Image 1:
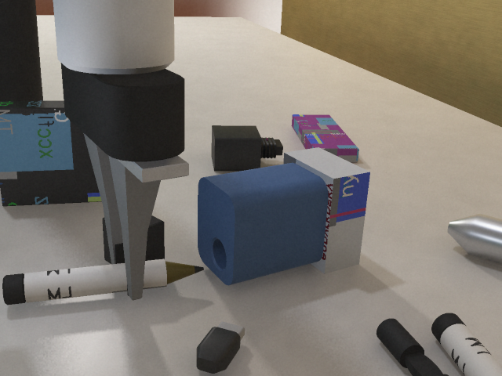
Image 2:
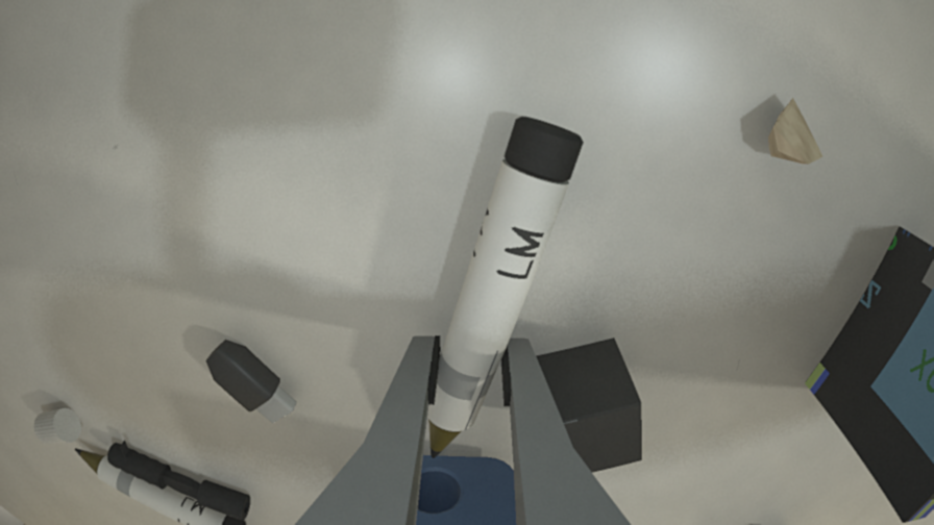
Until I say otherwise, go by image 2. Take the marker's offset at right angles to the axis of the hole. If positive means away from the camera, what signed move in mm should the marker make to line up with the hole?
-6.5 mm

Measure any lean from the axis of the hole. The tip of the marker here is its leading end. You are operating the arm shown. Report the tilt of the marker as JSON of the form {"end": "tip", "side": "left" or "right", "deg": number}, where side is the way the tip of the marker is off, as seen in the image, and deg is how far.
{"end": "tip", "side": "left", "deg": 15}
